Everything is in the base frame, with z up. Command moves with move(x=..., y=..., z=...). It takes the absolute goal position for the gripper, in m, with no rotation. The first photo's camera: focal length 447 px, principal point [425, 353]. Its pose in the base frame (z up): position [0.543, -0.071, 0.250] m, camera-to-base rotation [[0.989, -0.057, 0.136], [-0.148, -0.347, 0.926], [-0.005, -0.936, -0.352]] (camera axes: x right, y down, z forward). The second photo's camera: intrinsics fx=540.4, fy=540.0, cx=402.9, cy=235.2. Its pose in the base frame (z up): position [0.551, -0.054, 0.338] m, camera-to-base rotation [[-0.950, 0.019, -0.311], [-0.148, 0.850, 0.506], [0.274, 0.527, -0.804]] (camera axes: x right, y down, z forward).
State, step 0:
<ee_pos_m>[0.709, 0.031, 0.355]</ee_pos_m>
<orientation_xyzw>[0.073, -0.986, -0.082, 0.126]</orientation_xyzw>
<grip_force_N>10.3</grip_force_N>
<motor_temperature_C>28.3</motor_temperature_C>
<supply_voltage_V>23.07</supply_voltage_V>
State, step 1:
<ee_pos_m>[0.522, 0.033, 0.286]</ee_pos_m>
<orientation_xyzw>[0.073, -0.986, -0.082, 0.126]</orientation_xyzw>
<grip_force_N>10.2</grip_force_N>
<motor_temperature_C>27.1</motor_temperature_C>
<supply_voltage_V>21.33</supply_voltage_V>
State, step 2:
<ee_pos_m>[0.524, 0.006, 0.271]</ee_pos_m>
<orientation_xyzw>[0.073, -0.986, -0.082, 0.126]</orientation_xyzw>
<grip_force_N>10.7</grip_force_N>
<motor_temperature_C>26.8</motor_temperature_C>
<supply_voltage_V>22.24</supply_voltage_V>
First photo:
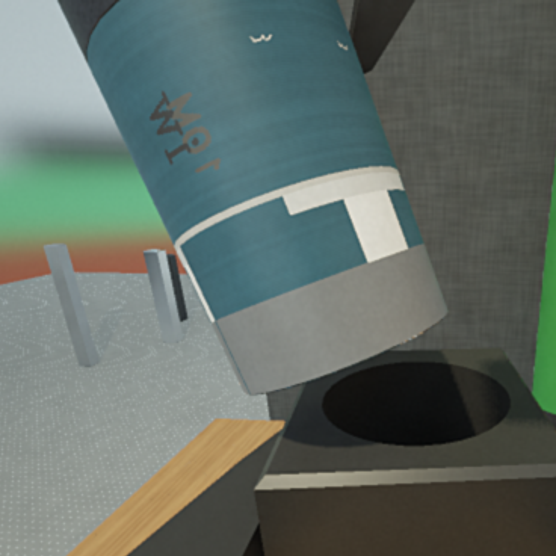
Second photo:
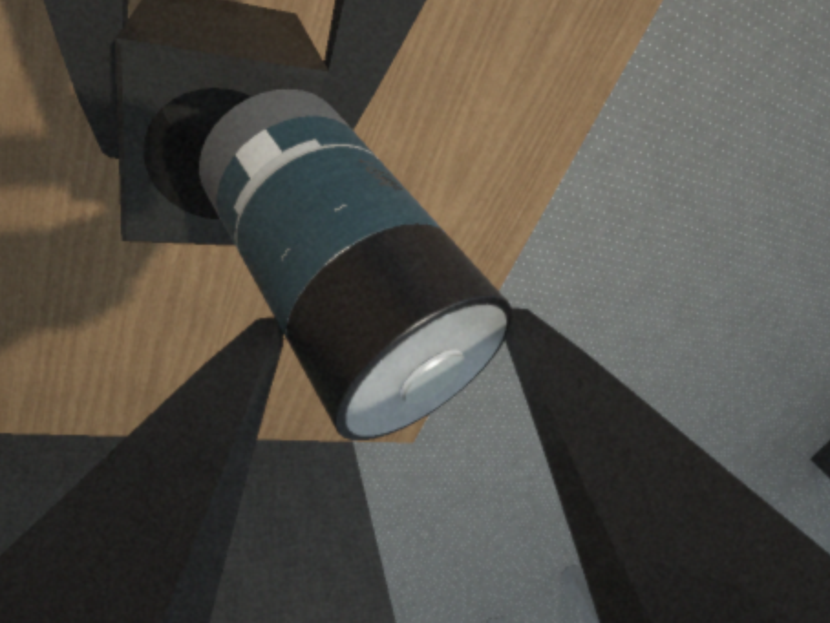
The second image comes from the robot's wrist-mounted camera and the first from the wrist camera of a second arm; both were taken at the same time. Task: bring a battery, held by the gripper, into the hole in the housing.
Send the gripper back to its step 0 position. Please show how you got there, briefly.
Now at [0.524, 0.006, 0.271]
Move by [0.185, 0.025, 0.084]
x: 0.524 + 0.185 = 0.709
y: 0.006 + 0.025 = 0.031
z: 0.271 + 0.084 = 0.355
=> move(x=0.709, y=0.031, z=0.355)
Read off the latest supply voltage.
22.24 V
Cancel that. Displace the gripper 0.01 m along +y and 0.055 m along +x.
move(x=0.579, y=0.016, z=0.271)
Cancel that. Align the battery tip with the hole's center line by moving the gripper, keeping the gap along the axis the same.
move(x=0.535, y=0.012, z=0.271)
